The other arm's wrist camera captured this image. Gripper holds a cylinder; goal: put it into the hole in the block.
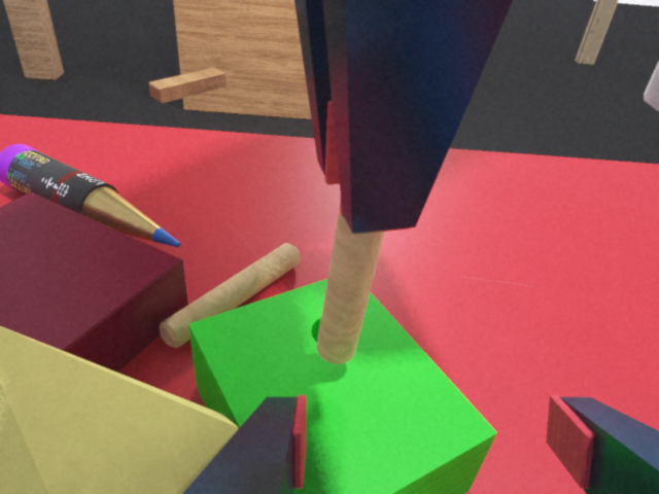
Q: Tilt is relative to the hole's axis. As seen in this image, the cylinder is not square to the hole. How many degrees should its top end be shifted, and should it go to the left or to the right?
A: 2.7 degrees, to the left

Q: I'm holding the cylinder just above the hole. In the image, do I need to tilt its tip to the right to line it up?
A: Yes

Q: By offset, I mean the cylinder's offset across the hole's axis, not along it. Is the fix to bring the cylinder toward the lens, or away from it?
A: Away from the lens, 12 mm.

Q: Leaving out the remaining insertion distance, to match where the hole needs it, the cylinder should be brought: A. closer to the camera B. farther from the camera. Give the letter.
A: B

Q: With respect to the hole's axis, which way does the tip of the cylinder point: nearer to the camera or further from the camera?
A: Further

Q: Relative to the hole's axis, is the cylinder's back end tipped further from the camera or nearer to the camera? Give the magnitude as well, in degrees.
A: Nearer, 2.5°

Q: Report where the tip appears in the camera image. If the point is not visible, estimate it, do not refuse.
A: (335, 351)

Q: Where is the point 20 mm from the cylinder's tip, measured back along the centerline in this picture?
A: (347, 292)

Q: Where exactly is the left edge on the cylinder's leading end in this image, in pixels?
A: (321, 349)

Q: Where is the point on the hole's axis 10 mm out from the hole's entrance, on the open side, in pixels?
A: (337, 304)

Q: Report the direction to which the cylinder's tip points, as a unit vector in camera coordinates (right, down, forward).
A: [-0.12, 0.76, 0.64]

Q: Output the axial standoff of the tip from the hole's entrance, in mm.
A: 6 mm

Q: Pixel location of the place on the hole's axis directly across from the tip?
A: (336, 316)

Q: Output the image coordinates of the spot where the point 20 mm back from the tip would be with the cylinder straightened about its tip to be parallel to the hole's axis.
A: (343, 289)

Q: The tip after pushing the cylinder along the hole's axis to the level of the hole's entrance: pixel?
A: (333, 367)

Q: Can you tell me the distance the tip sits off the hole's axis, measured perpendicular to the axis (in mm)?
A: 12 mm
